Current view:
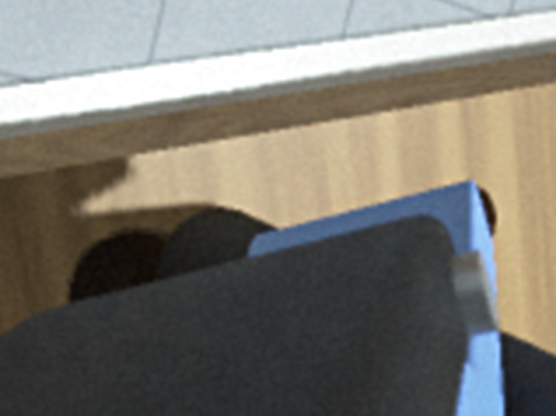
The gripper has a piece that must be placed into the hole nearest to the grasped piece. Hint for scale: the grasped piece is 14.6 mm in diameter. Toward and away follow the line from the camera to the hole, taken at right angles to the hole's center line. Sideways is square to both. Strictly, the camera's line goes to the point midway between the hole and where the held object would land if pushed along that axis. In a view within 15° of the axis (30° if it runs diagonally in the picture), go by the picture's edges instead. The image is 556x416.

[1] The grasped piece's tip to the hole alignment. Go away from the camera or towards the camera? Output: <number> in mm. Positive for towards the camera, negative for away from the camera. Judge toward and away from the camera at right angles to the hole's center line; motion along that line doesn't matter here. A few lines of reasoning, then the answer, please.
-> Tip at (217, 266), hole at (135, 296)
Gap along the axis ≈ 3.2 mm
Pushed straight in, it lands at (207, 261)
Its miss has a component of 44.1 px away from the camera
Scale that way ≈ 7.78 px/mm
Offset = 44.1 / 7.78 = 5.7 mm
Answer: 5.7
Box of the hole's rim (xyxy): [70, 232, 197, 359]
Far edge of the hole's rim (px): (188, 325)
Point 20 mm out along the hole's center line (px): (197, 336)
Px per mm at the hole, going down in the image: 8.4
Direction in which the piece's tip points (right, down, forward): [-0.54, -0.27, 0.80]
